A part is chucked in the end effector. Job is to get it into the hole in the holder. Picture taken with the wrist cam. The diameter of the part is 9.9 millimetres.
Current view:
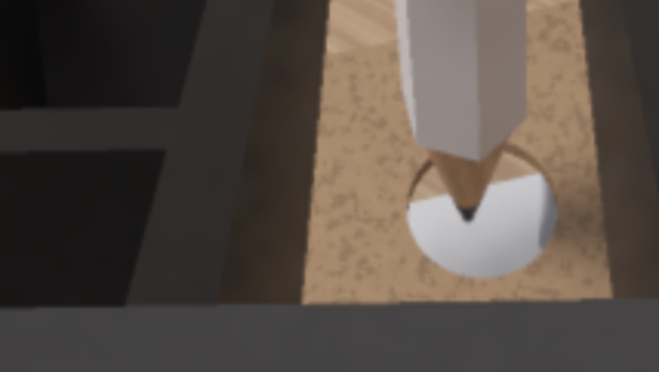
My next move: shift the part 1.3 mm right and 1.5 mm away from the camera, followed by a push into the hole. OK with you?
Yes. It's already straight, so go ahead.
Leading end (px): (468, 217)
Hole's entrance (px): (482, 206)
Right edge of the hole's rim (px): (558, 204)
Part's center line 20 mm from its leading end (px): (463, 104)
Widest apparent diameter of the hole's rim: 151 px
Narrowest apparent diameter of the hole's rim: 139 px
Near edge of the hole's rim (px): (484, 277)
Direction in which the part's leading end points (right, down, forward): [0.04, 0.63, 0.77]
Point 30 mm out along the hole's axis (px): (478, 26)
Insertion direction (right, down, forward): [0.04, 0.63, 0.77]
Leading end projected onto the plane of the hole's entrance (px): (468, 223)
